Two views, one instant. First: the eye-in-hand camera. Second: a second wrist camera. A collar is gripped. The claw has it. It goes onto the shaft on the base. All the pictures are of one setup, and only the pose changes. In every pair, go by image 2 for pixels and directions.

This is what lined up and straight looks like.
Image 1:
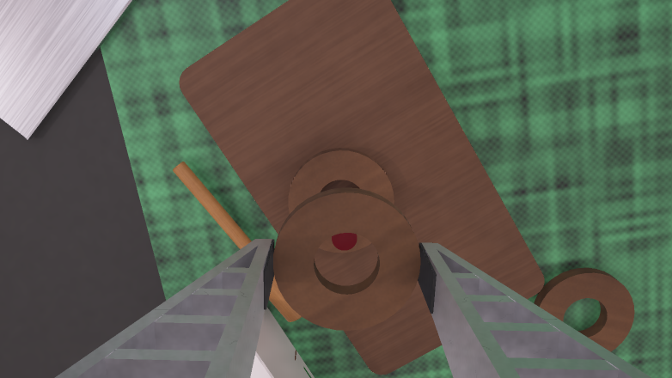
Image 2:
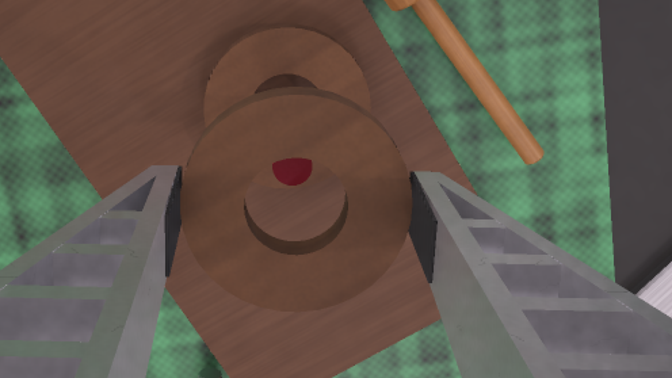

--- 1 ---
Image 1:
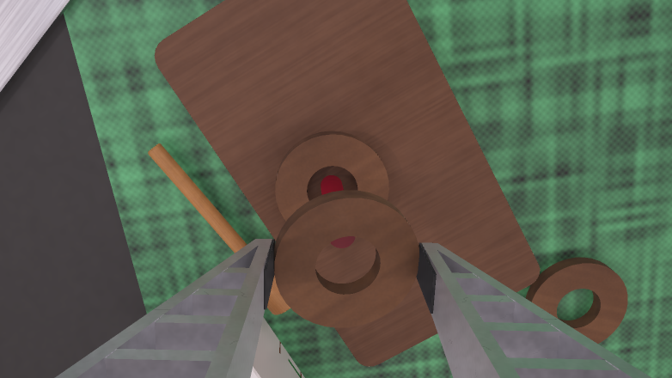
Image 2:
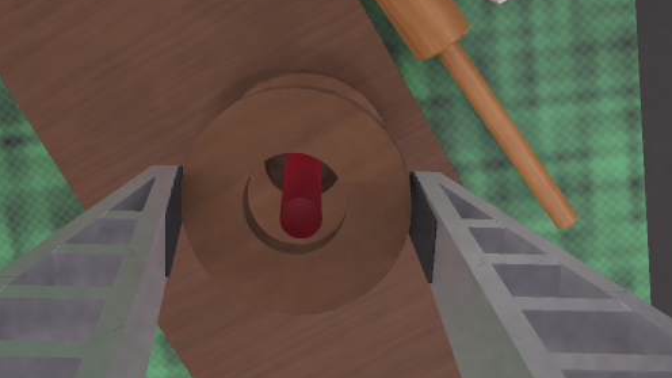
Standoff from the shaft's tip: 0.002 m

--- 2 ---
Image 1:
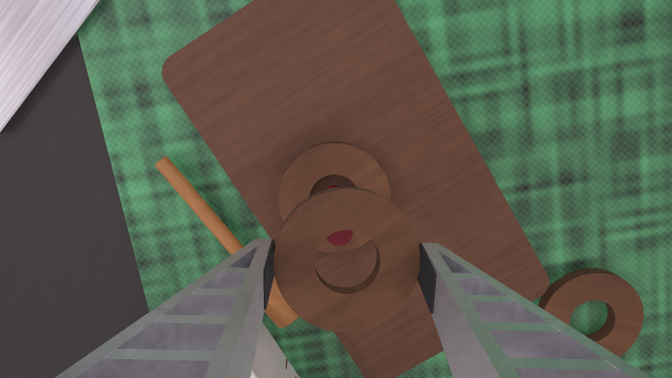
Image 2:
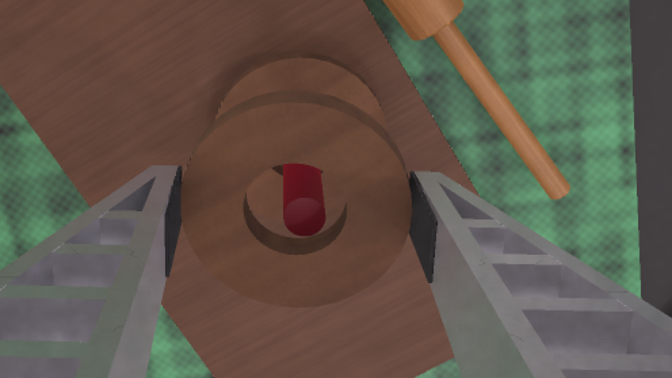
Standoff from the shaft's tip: 0.003 m

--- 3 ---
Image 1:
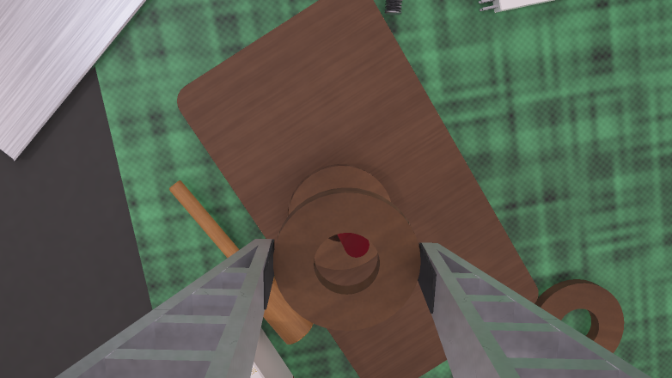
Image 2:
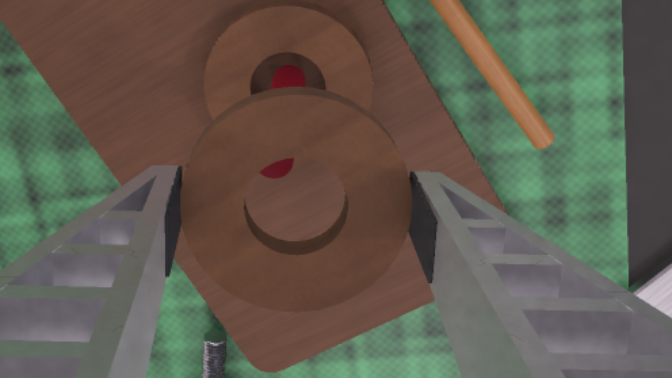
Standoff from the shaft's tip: 0.013 m

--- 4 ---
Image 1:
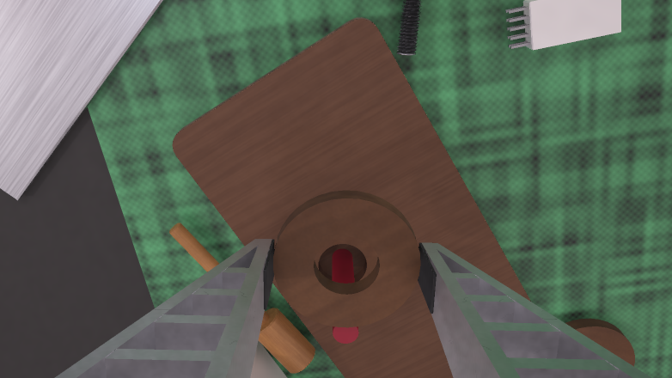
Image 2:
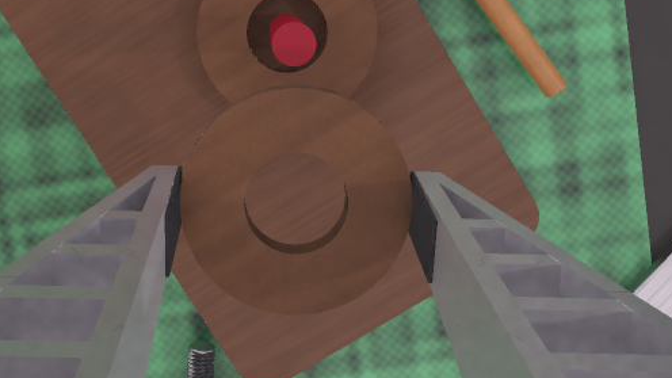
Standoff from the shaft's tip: 0.001 m
